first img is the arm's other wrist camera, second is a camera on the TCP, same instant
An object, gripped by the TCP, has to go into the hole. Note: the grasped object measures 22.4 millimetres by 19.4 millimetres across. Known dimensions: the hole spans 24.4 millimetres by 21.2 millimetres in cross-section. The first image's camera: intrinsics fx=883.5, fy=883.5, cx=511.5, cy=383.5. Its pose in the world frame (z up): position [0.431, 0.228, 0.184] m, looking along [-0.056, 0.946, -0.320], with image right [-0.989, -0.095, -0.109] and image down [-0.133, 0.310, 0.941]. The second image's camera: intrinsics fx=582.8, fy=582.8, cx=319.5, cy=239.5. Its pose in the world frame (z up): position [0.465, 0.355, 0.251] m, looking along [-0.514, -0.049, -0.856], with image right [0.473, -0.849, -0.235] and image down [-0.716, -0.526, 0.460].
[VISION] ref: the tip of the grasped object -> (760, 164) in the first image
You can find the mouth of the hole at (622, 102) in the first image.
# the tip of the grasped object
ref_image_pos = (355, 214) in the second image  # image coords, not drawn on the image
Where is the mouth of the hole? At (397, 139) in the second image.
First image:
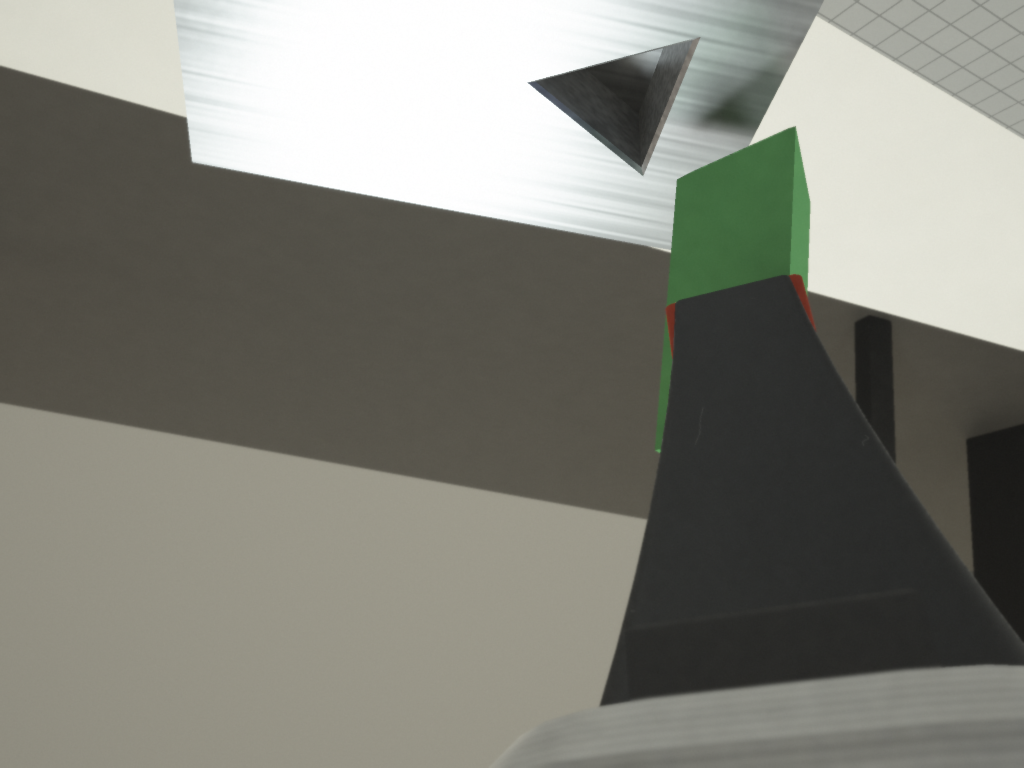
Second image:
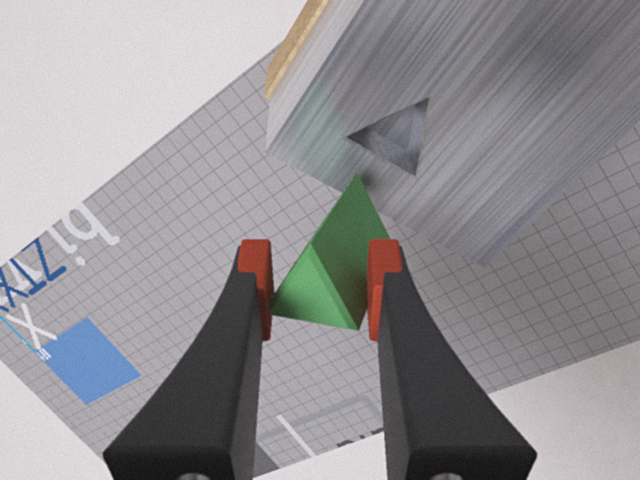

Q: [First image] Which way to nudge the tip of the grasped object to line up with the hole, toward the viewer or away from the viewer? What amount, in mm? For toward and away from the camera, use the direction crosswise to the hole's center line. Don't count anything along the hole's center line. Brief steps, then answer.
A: The first image: tip at (760, 164), hole at (622, 102)
The second image: tip at (355, 214), hole at (397, 139)
Let g be the gap along the axis, d the offset away from the first image's camera, and s the offset to the right in the first image
s ≈ 19.7 mm
In the first image it looks 10.8 mm out along the axis: 0.59 g + 0.81 d - 0.09 s = 10.8
In the second image it looks 16.7 mm out along the axis: 0.49 g - 0.37 d + 0.79 s = 16.7
Solving: g = 9.1 mm, d = 8.9 mm
Answer: 8.9 mm toward

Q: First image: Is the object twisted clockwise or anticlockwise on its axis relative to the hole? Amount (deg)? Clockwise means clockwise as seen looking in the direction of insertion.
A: 32° anticlockwise

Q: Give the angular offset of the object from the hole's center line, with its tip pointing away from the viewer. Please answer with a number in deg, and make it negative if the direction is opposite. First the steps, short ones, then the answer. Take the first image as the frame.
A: Tip at (760, 164)
10 mm back along its center line: (757, 223)
If it were straight, that would be at (768, 208)
The difference has a component of 15.5 px away from the viewer
At about 4.91 px/mm, that's 15.5 / 4.91 = 3.2 mm
Its back end leans asin(3.2 / 10) = 19° that way, so its tip points toward the viewer
Answer: -19

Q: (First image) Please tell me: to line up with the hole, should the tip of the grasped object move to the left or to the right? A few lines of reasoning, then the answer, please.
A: Tip at (760, 164), hole at (622, 102)
Gap along the axis ≈ 9.1 mm
Pushed straight in, it lands at (753, 127)
Its miss has a component of 127.6 px to the right
Scale that way ≈ 6.47 px/mm
Offset = 127.6 / 6.47 = 19.7 mm
Answer: left
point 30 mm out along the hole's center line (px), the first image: (627, 235)
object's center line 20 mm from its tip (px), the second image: (338, 244)
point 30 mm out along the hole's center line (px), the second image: (413, 201)
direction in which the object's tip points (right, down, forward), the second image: [0.27, -0.43, 0.86]
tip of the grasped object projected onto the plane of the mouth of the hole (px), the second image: (353, 196)

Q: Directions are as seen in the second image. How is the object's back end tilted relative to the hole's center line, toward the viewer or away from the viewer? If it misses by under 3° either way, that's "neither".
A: toward

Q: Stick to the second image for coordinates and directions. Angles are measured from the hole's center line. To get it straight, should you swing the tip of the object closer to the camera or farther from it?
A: closer
